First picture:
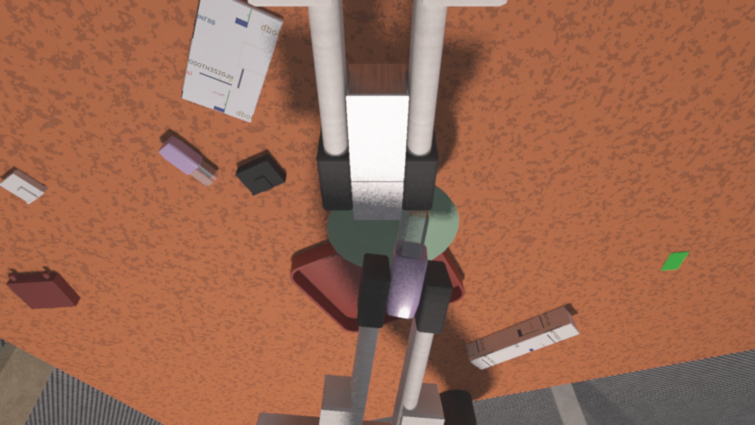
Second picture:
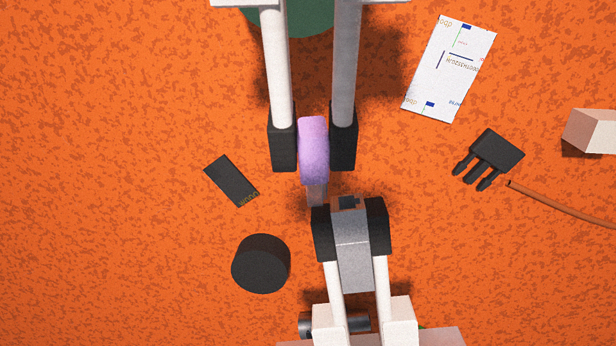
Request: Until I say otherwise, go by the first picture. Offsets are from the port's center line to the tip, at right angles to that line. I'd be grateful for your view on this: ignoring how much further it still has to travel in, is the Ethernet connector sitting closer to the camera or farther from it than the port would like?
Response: farther
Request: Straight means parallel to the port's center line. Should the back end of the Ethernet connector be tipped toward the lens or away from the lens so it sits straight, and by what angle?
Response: Away from the lens, 24°
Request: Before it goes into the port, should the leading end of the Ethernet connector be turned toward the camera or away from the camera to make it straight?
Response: toward
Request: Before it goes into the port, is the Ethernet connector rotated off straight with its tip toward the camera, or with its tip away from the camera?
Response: It's rotated with its tip away from the camera.
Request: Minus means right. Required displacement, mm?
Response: 14 mm
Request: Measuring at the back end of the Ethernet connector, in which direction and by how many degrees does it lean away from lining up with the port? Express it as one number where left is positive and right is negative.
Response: +6°
